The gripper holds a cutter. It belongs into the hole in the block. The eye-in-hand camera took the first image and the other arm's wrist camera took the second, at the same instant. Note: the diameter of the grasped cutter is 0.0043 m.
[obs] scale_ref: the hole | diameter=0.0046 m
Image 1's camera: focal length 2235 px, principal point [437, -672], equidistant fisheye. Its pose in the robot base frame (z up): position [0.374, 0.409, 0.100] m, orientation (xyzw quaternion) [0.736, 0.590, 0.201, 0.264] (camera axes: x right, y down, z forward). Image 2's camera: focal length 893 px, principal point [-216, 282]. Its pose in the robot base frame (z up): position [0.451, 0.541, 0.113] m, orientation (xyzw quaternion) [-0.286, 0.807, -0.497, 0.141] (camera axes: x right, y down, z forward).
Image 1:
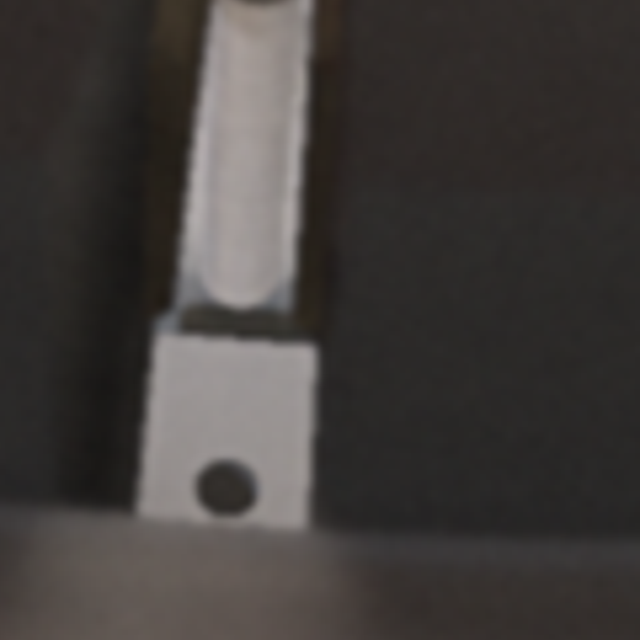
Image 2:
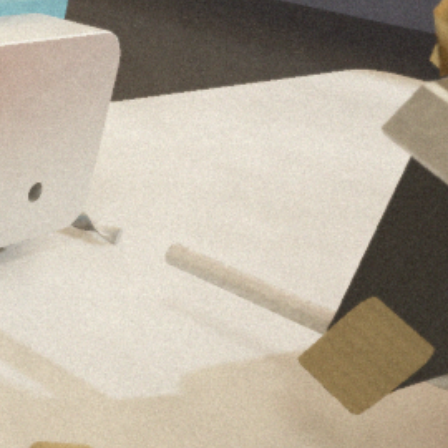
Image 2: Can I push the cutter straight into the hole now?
Yes. It's lined up and straight, so guide it straight in.
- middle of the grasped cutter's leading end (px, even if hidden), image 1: [240, 275]
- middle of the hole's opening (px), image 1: [226, 488]
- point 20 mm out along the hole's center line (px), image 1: [233, 372]
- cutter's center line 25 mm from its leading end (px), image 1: [256, 37]
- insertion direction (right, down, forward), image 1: [-0.10, 0.77, 0.62]
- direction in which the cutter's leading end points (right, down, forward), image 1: [-0.10, 0.77, 0.62]
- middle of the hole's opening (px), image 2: [35, 192]
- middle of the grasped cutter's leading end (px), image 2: [170, 252]
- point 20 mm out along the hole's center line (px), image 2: [111, 226]
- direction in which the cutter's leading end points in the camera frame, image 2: [-0.56, -0.41, 0.72]
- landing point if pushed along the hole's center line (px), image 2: [35, 192]
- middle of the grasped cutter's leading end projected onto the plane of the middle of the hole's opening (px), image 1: [227, 489]
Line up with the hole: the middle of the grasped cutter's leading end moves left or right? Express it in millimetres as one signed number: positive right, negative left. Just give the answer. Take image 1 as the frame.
0
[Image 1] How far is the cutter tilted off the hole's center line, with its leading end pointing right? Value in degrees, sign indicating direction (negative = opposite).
0
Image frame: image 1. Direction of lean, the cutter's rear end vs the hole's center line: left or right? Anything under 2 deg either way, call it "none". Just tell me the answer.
none
